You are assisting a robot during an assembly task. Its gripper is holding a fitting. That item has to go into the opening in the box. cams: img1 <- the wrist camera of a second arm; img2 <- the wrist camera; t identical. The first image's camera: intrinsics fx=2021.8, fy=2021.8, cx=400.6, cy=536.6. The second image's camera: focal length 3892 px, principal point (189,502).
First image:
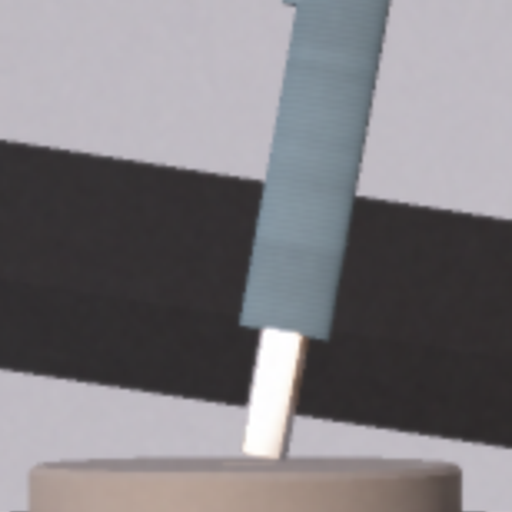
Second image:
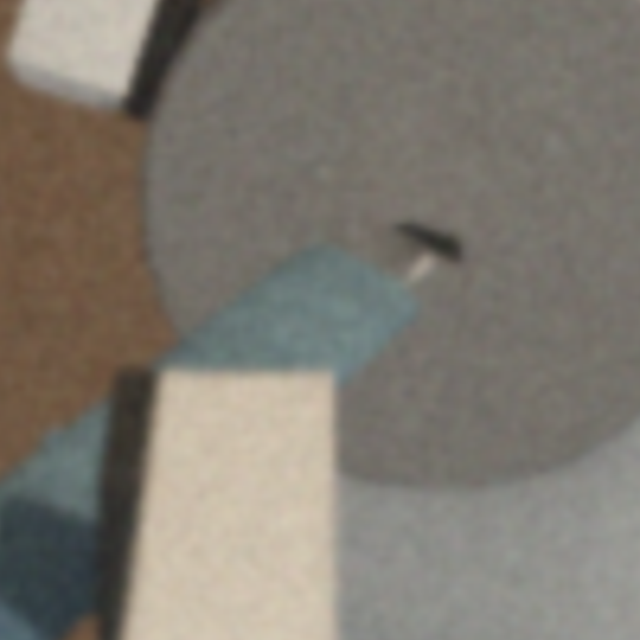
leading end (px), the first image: (262,456)
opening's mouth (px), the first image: (248,462)
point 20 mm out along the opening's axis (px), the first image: (247,205)
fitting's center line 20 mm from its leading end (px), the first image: (307,204)
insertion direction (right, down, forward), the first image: [0.00, 1.00, 0.08]
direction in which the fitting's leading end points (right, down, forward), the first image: [-0.18, 0.98, 0.06]
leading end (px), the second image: (405,243)
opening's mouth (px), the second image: (425,241)
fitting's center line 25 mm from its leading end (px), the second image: (282,346)
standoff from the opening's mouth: 0.5 mm
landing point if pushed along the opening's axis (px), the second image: (405,241)
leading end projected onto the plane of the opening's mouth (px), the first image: (262,462)

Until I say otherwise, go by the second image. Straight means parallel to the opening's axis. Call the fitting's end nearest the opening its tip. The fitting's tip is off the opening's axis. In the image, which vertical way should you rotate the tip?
Up

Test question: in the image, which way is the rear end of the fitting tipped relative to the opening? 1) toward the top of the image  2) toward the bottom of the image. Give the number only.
1

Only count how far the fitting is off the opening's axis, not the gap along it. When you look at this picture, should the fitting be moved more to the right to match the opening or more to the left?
right

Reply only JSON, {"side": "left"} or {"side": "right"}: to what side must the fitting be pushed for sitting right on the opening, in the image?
{"side": "right"}

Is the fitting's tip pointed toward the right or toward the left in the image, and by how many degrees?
Toward the right, 10°

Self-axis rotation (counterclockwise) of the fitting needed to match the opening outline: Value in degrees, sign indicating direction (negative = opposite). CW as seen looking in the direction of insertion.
7
